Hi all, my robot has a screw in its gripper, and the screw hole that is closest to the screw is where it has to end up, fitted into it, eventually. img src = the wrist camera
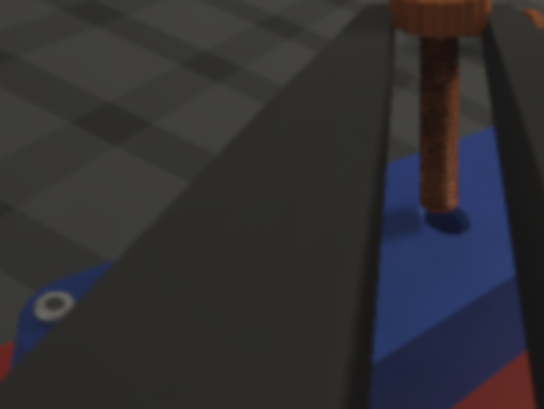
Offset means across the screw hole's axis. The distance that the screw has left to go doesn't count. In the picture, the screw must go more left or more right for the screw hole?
More right
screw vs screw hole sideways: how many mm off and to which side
2.2 mm, left
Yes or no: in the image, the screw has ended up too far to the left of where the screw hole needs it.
Yes
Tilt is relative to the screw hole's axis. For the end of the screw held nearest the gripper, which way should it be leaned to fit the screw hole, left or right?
right
